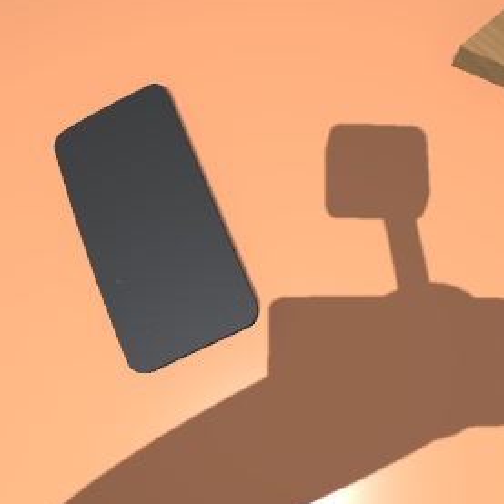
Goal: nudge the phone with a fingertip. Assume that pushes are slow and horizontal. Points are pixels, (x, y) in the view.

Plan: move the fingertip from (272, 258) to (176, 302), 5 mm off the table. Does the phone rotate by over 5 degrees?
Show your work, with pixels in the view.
In the view, it goes mostly left.
The center of mass is at (145, 218).
The push's line passes below the center of mass.
Pushing left, below the center of mass, turns it clockwise.
Answer: Yes
